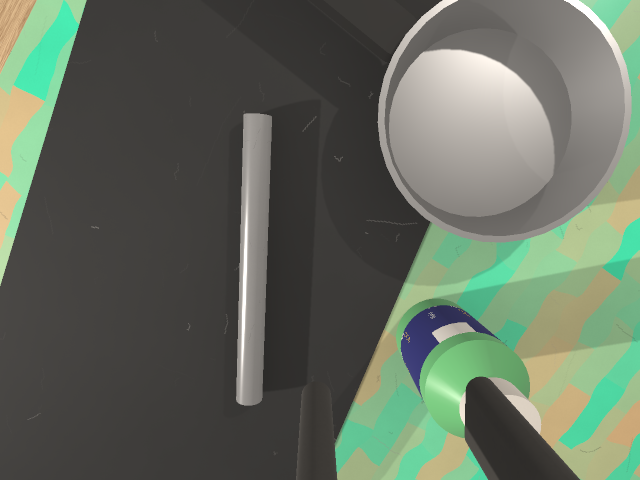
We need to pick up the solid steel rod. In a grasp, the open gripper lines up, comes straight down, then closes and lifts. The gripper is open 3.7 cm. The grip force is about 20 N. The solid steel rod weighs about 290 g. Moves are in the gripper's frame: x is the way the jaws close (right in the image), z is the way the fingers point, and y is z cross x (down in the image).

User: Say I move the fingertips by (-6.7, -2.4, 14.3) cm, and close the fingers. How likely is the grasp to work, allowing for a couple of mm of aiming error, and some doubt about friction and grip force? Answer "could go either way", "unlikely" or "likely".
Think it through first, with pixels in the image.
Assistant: Open fingertips: (213, 253) and (273, 252)
Their height above the table: 0.5 cm
Way in: clear.
The fingers overlap it by 1.1 cm from their tips.
Width at the pads: 1.6 cm
Once gripped, the pads press on it head-on.
Weight: about 290 g
Center of mass: (253, 263), 0.6 cm horizontally from the middle of where it's gripped
The pads can hold that.
Answer: likely
